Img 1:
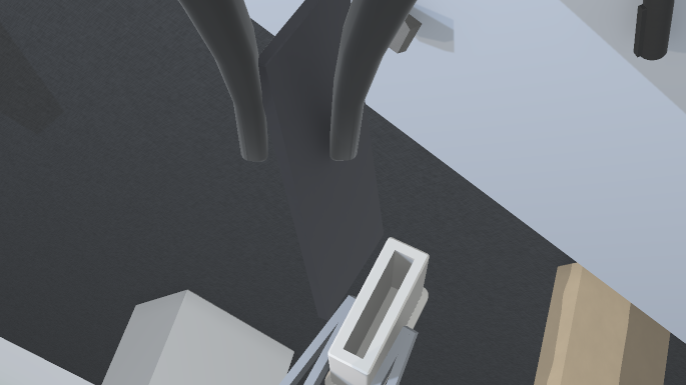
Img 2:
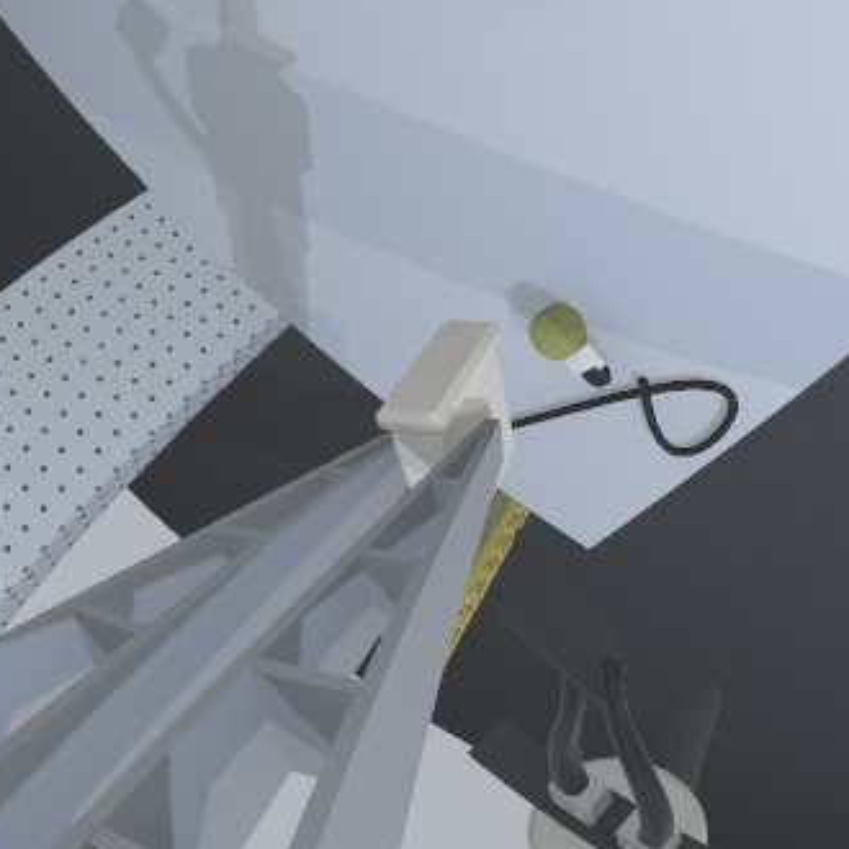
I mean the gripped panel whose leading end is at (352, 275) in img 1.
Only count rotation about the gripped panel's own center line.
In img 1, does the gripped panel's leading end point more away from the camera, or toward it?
away

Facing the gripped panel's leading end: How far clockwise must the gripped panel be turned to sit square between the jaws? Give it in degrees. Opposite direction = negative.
30.8
